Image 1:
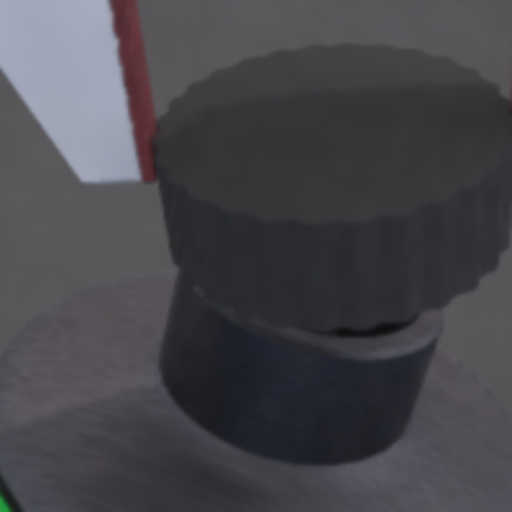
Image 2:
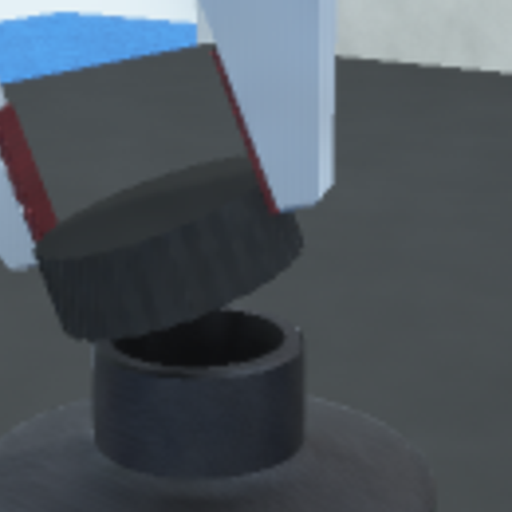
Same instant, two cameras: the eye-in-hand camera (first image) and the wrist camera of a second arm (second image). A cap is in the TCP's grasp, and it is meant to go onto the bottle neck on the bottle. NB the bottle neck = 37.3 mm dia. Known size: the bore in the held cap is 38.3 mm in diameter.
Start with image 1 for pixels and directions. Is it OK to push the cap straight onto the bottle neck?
Not yet. Tilt the cap's top 16° to the right and 10° further from the camera, pivoting on its bottom. Move the cap 0.9 mm to the left and 5.3 mm further from the camera. Then slide it straight on.
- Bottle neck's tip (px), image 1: (316, 273)
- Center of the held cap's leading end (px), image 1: (339, 220)
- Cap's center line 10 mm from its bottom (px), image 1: (335, 153)
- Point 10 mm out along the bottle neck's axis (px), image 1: (335, 209)
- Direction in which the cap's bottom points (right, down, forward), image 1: [0.06, 0.82, 0.57]
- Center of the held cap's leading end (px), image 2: (182, 283)
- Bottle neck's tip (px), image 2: (197, 336)
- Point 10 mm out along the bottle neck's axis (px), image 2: (196, 281)
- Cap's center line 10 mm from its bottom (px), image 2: (162, 229)
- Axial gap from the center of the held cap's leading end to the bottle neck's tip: 11.2 mm
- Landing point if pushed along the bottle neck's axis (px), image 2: (184, 345)
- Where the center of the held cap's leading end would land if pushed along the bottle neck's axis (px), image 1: (317, 293)
